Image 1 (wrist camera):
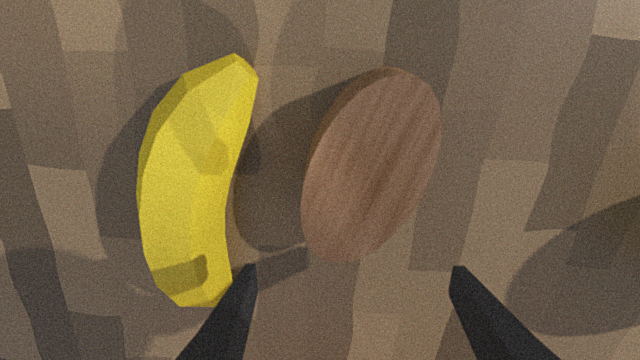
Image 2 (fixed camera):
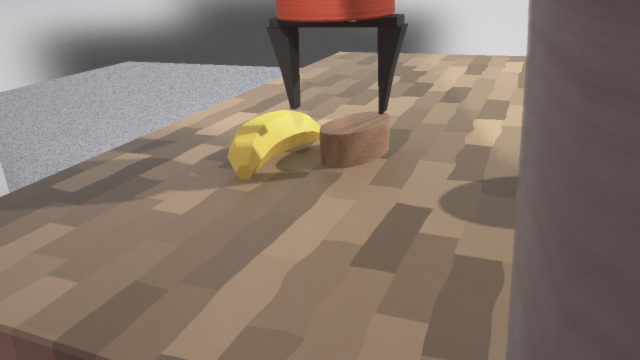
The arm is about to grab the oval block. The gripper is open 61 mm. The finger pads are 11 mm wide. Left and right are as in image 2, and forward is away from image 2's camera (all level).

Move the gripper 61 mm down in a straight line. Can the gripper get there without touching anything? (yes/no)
no
